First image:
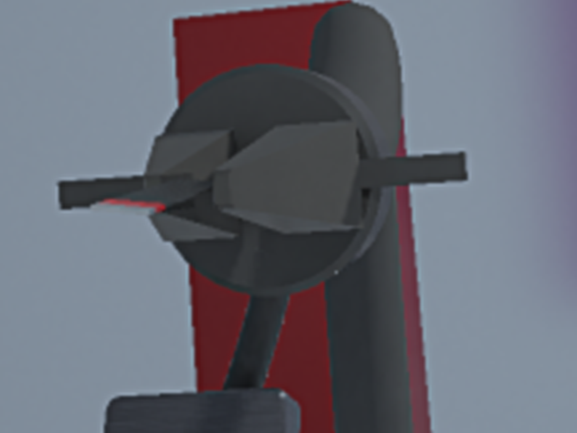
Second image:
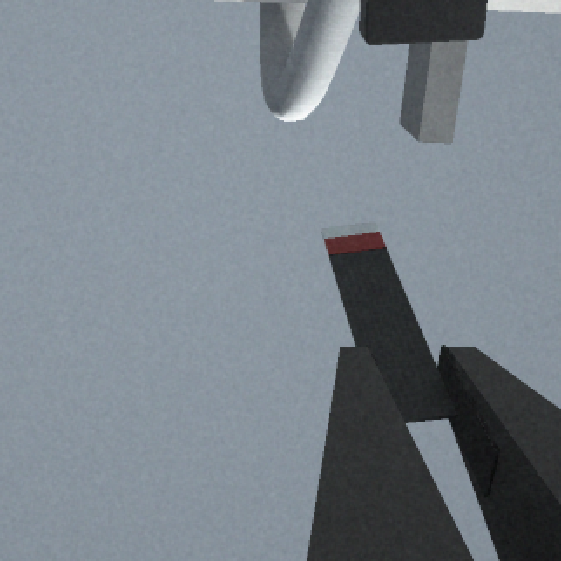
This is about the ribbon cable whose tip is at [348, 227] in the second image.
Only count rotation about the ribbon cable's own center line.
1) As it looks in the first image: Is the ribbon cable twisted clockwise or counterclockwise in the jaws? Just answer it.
clockwise

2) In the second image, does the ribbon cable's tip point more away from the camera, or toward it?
away

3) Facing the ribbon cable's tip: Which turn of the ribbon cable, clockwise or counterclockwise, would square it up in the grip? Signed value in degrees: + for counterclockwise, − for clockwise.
9

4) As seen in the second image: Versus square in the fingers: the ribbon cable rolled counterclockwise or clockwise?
counterclockwise
